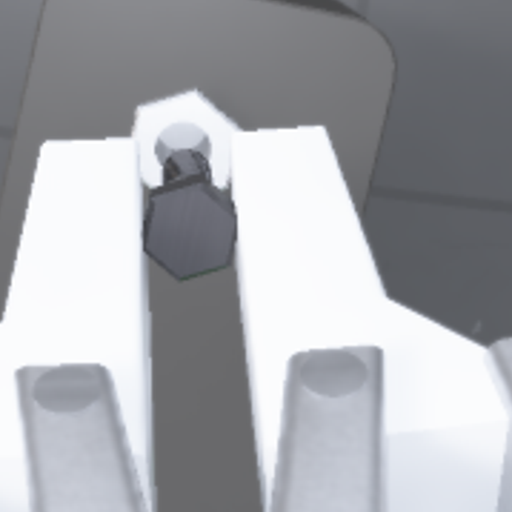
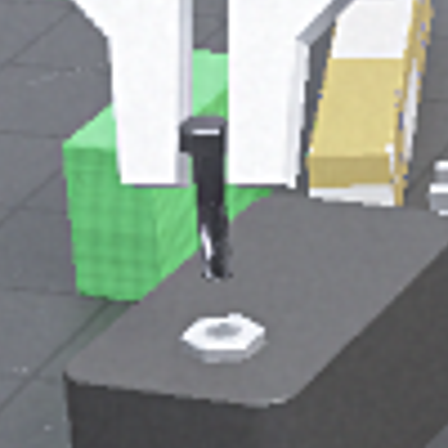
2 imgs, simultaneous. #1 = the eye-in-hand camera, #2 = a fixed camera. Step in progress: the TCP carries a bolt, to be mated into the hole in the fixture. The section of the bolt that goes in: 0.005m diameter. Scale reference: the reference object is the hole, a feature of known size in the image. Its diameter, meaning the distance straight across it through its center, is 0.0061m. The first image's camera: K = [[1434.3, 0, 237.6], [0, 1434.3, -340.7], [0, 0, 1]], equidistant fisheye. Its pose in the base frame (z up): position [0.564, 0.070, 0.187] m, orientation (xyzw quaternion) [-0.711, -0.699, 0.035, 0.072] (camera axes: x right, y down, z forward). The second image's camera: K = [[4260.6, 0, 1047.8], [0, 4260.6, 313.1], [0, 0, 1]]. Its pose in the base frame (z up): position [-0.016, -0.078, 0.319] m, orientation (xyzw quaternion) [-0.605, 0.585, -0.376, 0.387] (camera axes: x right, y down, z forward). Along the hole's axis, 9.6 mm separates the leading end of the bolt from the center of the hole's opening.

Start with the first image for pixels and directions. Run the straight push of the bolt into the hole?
Yes. It's lined up and straight, so push it straight in.
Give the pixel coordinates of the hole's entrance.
(183, 149)
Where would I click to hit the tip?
(186, 171)
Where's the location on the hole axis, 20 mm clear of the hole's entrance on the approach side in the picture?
(186, 188)
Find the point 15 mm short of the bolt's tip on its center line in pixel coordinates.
(188, 204)
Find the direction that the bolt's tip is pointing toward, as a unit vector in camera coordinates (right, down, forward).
[-0.05, 0.15, 0.99]
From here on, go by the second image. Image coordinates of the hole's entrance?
(222, 331)
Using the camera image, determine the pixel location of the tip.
(217, 274)
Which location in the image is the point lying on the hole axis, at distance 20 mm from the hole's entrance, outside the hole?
(212, 215)
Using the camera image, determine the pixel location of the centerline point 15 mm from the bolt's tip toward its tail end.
(209, 187)
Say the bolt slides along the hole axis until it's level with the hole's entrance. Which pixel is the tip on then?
(221, 329)
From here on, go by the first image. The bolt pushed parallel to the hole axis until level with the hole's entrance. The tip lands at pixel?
(185, 153)
